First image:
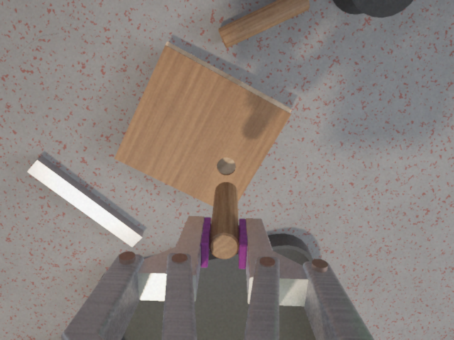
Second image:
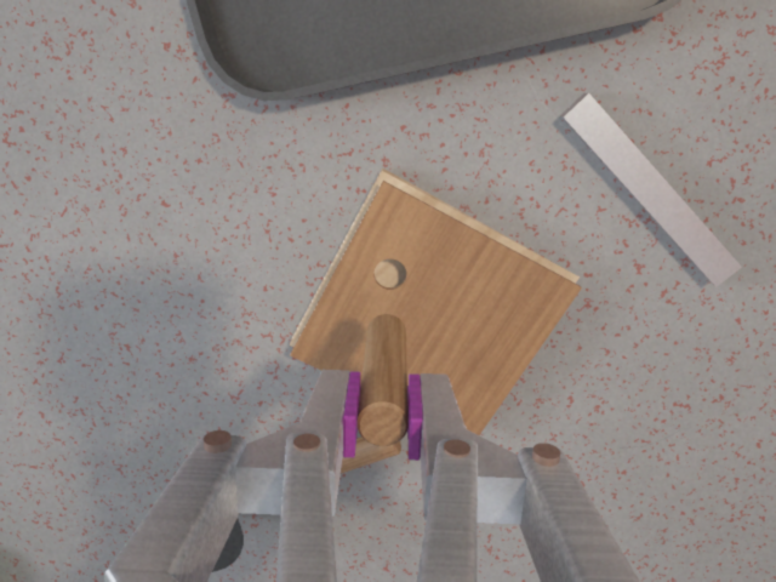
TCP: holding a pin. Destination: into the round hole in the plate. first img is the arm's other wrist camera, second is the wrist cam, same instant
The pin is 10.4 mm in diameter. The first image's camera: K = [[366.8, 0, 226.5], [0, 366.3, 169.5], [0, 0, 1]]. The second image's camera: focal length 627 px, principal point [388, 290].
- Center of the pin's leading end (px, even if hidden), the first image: [226, 191]
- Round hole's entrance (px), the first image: [226, 166]
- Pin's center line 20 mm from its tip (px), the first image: [225, 212]
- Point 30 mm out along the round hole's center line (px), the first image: [225, 188]
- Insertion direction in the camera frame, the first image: [0.01, -0.36, 0.93]
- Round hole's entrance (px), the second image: [390, 274]
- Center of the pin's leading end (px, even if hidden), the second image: [386, 331]
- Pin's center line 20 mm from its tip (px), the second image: [385, 366]
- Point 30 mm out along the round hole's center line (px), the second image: [389, 310]
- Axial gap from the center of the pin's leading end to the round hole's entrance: 39.0 mm
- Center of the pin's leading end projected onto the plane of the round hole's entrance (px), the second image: [388, 280]
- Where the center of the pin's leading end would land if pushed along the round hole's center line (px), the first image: [227, 162]
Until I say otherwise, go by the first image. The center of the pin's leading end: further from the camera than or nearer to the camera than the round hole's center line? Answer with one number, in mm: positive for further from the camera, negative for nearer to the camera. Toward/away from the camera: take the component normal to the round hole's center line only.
-2.2
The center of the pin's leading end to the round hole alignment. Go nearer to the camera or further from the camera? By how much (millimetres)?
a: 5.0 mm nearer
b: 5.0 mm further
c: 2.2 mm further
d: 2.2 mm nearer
c
